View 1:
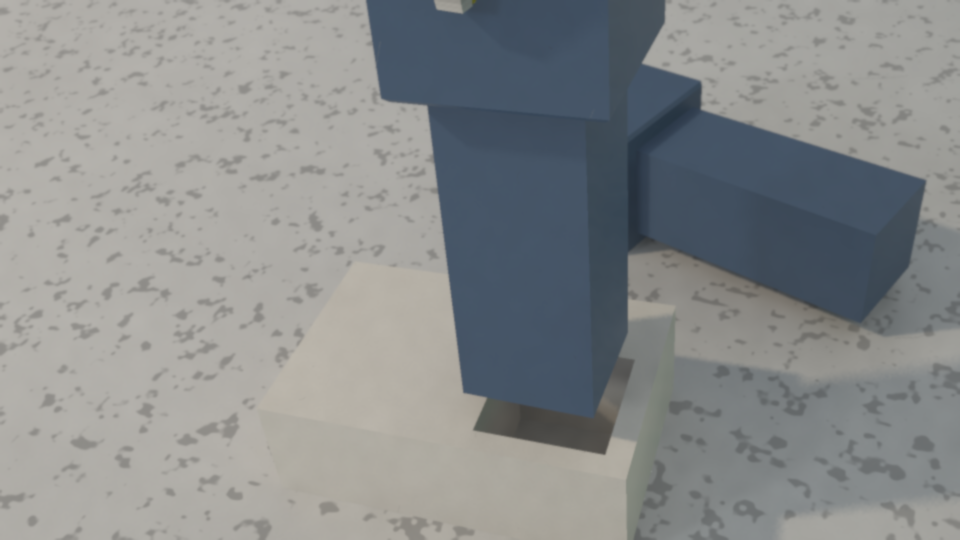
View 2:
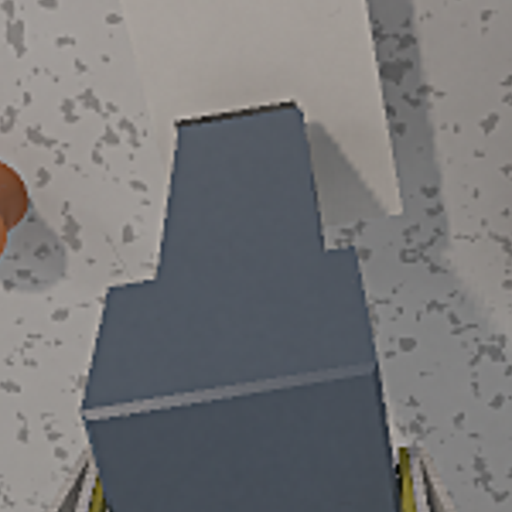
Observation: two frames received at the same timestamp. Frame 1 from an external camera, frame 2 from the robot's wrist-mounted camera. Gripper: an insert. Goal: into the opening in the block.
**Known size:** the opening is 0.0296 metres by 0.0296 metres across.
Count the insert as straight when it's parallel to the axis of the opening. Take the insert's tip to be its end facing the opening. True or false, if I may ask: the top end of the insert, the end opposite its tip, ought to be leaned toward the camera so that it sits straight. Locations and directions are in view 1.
True
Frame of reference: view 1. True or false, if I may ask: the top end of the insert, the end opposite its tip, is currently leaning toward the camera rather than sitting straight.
False
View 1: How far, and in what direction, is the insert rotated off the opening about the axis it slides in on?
1.7 degrees clockwise
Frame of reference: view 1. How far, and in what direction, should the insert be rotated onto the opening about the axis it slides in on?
1.7 degrees counterclockwise
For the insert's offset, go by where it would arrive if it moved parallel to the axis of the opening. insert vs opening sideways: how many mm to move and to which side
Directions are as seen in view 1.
1 mm, right
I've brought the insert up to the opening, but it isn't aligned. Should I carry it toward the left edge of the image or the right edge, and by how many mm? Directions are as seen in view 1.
The right edge, 1 mm
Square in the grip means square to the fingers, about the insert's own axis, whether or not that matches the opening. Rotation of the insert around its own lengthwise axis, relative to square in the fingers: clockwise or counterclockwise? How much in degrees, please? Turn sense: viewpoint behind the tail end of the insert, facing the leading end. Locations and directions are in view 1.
Counterclockwise, 9.8°
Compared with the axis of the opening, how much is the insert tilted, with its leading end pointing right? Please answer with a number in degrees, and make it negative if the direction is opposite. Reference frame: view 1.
-0.7
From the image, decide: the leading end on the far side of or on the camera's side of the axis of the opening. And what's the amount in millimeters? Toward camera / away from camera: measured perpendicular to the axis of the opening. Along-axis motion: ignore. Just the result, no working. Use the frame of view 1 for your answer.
Far side, 2 mm
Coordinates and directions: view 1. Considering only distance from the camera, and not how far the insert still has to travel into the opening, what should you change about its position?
Move it closer to the camera
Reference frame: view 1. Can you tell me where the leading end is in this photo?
(547, 361)
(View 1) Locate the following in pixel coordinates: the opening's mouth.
(555, 394)
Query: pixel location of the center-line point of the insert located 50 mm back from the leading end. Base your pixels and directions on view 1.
(535, 165)
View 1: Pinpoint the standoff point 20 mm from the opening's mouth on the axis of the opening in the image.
(551, 327)
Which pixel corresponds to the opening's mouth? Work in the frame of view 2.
(247, 165)
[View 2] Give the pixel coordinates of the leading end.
(250, 172)
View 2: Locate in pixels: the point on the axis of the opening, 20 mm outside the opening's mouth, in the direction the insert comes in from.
(242, 206)
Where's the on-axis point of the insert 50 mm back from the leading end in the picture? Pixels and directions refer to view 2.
(252, 293)
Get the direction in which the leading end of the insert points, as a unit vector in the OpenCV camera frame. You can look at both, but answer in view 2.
[-0.06, -0.33, 0.94]
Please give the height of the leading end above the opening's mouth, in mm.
8 mm
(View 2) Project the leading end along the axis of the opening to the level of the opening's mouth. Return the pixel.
(252, 157)
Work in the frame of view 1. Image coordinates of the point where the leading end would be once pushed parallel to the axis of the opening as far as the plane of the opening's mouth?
(549, 387)
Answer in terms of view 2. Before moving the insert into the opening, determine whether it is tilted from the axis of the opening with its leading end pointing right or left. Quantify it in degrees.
Left, 2.9°
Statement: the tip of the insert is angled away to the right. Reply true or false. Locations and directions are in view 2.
false
